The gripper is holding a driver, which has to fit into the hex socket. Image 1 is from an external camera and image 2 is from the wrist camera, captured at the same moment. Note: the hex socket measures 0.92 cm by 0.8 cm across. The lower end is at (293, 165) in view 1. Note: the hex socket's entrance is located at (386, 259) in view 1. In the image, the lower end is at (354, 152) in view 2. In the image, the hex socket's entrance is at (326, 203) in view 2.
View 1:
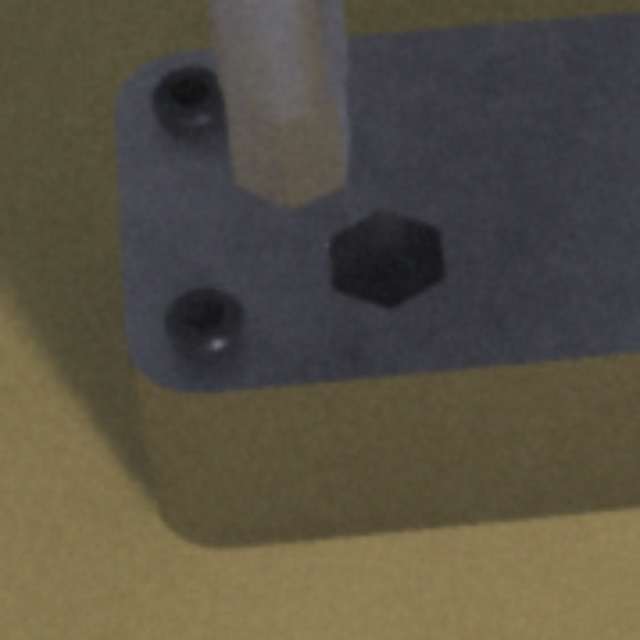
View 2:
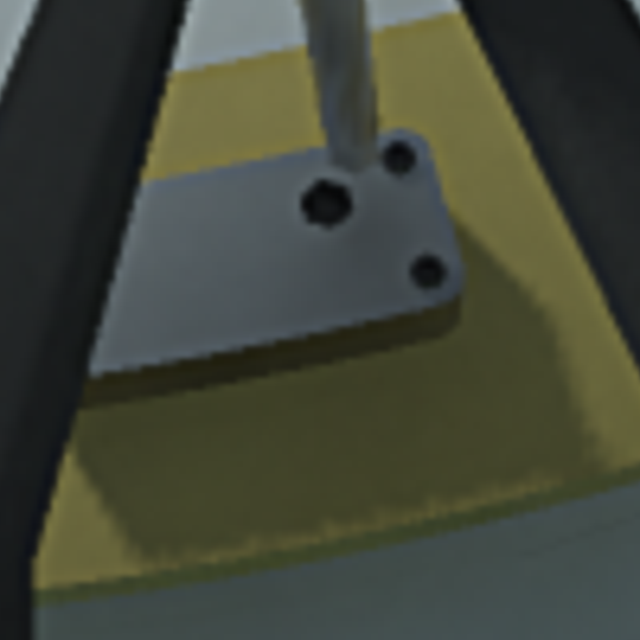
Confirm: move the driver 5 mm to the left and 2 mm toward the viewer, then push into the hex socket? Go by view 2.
Not yet. Twist the driver 7 deg anticlockwise, as seen from its rear end. Then make that move, and push it straight in.
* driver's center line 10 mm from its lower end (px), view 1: (282, 69)
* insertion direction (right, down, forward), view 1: [-0.04, 0.60, 0.80]
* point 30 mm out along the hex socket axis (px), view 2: (313, 123)
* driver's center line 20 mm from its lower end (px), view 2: (345, 91)
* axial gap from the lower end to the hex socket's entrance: 13 mm
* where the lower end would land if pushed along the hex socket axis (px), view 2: (358, 185)
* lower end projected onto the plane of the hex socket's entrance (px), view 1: (308, 287)
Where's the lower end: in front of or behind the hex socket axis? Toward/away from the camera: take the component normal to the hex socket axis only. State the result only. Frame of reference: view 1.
in front
